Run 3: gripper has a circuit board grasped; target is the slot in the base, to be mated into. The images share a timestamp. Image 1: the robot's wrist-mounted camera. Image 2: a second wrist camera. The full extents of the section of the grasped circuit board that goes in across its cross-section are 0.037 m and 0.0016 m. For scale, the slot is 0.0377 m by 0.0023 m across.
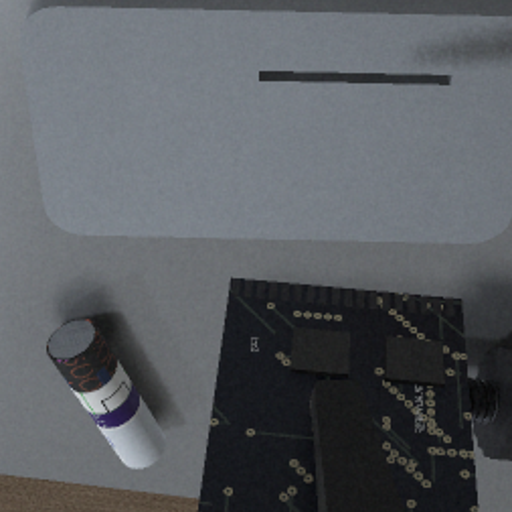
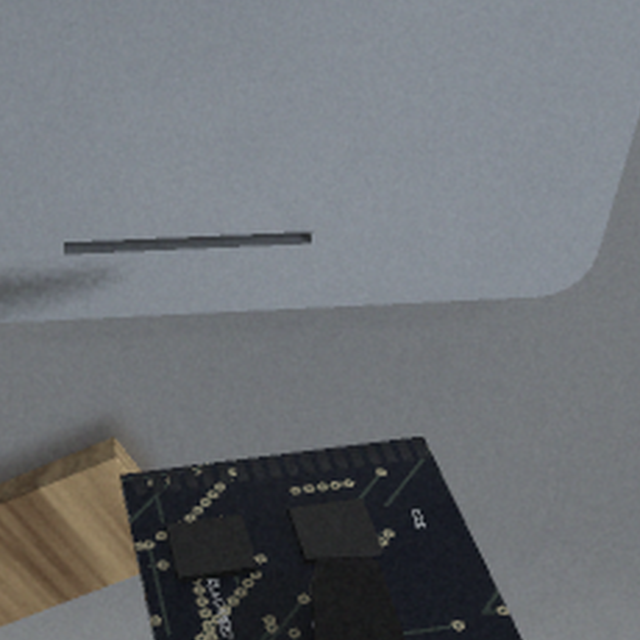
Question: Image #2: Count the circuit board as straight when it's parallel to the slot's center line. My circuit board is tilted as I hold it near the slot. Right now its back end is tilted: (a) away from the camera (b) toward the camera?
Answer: b
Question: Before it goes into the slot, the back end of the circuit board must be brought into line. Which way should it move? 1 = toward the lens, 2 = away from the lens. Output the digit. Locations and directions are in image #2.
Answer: 2
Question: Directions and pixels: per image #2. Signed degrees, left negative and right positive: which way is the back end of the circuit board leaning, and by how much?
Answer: +6°
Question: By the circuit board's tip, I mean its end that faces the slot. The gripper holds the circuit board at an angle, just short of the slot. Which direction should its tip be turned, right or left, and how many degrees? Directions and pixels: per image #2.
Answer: Right, 6 degrees
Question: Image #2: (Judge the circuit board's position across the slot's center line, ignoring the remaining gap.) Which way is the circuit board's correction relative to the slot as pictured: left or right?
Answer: Left
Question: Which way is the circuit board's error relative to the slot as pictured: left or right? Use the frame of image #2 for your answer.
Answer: Right
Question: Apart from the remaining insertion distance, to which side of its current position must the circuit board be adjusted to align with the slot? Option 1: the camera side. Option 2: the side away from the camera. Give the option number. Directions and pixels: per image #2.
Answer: 2
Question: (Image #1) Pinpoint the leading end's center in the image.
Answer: [344, 290]
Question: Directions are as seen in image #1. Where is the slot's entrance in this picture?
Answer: [355, 77]
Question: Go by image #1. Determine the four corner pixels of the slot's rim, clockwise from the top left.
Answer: [259, 70], [452, 75], [450, 85], [258, 80]
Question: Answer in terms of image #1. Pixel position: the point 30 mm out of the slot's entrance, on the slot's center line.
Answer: [370, 174]
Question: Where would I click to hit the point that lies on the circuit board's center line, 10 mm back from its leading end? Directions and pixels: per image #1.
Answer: [343, 339]
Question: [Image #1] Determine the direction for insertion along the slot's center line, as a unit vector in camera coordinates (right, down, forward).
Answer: [0.02, -0.70, 0.72]
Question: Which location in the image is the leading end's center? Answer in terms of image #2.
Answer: [273, 458]
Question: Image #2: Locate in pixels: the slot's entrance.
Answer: [188, 243]
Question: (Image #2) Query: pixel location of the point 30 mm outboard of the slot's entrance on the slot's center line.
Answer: [209, 378]
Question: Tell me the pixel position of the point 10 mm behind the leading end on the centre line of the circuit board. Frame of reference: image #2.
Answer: [294, 518]
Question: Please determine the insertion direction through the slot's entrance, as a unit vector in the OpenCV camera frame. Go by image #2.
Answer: [-0.09, -0.69, 0.71]
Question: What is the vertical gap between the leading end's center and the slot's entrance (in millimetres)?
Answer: 52
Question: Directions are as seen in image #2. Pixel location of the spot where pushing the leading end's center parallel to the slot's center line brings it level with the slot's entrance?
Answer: [225, 205]
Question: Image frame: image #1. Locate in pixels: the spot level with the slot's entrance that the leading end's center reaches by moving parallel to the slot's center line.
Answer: [324, 106]
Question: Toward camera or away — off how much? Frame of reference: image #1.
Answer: 5 mm away from the camera.
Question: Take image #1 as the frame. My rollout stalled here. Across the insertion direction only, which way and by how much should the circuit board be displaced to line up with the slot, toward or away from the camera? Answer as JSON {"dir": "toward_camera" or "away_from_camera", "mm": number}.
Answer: {"dir": "toward_camera", "mm": 5}
